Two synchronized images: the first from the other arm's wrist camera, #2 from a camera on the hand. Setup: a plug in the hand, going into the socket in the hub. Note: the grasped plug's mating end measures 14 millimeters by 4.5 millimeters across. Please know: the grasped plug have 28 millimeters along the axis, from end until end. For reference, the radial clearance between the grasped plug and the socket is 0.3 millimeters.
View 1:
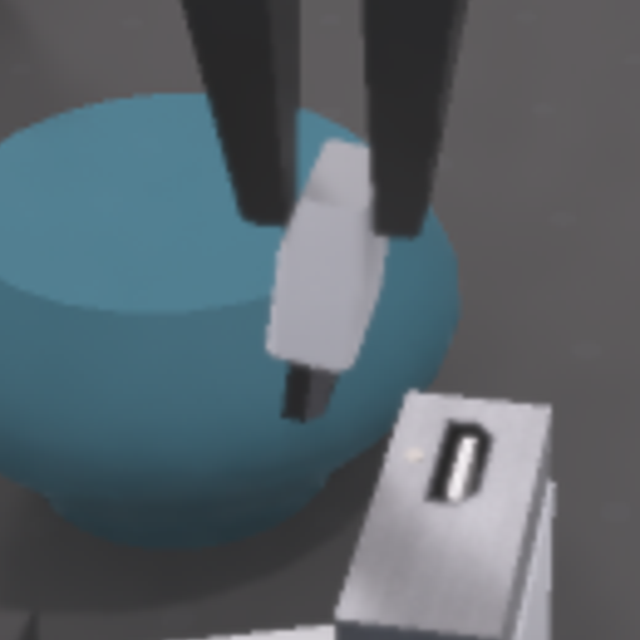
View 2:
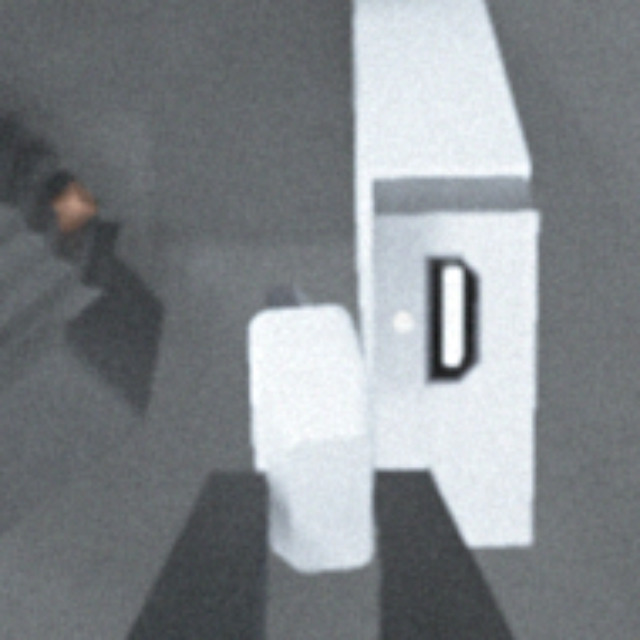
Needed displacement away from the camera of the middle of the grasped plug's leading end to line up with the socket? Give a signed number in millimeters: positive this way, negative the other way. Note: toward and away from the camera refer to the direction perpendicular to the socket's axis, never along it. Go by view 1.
-4.7

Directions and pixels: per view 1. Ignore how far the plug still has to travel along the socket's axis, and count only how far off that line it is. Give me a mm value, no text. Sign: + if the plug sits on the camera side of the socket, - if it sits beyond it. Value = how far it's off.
-4.7

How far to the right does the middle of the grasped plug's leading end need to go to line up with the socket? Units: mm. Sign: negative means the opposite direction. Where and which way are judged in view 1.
16.5

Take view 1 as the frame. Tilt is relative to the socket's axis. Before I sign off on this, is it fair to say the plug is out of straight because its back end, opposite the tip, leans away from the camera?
No

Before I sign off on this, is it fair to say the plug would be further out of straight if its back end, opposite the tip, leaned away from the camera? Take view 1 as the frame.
No

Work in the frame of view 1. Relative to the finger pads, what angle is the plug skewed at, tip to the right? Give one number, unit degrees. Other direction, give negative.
-8

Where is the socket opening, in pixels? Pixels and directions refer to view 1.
(461, 462)

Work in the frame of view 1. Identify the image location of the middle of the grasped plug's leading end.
(314, 386)

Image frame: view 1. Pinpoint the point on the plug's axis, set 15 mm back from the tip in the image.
(330, 277)

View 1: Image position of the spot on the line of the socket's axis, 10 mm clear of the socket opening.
(462, 388)

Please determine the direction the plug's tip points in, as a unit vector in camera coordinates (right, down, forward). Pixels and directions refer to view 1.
[-0.14, 0.88, 0.45]

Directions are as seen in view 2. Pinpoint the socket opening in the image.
(453, 320)

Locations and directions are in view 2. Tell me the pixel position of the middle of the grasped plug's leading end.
(290, 345)

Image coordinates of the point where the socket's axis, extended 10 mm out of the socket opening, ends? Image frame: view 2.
(460, 367)

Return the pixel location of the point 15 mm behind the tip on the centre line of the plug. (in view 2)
(310, 423)

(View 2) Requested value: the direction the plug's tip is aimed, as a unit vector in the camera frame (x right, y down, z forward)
[-0.13, -0.30, 0.94]

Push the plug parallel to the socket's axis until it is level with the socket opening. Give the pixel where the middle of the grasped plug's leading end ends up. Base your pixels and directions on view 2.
(291, 311)

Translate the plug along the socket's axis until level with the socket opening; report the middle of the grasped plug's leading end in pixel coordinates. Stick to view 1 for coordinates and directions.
(315, 438)

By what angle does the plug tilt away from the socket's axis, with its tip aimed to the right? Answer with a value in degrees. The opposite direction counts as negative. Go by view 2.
-8

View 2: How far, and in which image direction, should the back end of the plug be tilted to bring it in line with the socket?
8° to the left

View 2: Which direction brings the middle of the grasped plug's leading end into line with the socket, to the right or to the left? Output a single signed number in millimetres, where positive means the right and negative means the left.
17.1

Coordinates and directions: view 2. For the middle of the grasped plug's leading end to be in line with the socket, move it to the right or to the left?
right
